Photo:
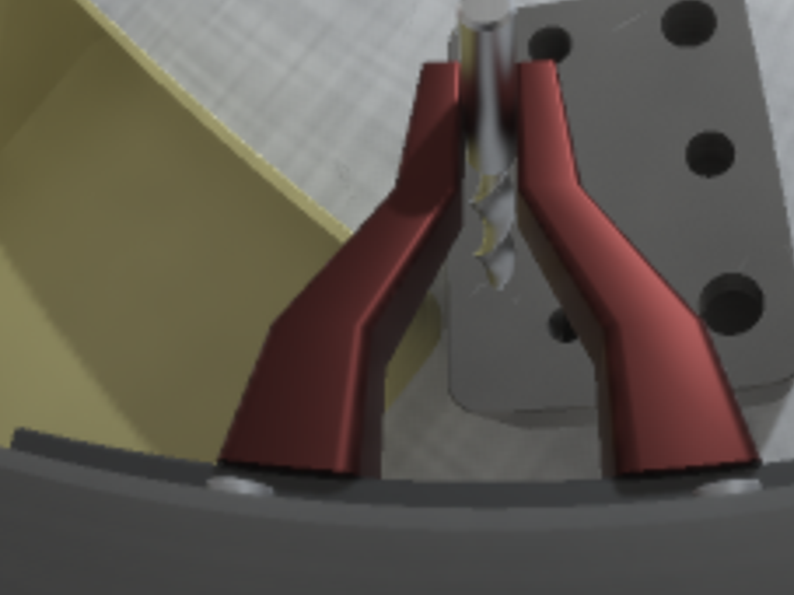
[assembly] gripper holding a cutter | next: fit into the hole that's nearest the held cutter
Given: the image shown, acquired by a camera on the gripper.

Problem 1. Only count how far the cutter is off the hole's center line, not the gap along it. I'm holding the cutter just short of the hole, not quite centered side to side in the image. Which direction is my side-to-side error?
Leftward.

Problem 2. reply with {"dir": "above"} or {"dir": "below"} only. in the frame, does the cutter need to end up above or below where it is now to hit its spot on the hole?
{"dir": "below"}

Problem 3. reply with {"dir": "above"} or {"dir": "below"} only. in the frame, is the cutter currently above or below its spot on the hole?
{"dir": "above"}

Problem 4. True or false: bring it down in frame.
True

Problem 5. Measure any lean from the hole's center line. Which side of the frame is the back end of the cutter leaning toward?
Right

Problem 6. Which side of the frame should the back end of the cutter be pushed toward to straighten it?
Left

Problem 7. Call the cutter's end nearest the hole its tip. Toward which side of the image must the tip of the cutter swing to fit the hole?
Right

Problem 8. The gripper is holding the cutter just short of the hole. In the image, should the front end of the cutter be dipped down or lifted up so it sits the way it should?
up

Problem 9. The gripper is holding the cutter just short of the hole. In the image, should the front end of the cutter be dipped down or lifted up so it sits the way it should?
up
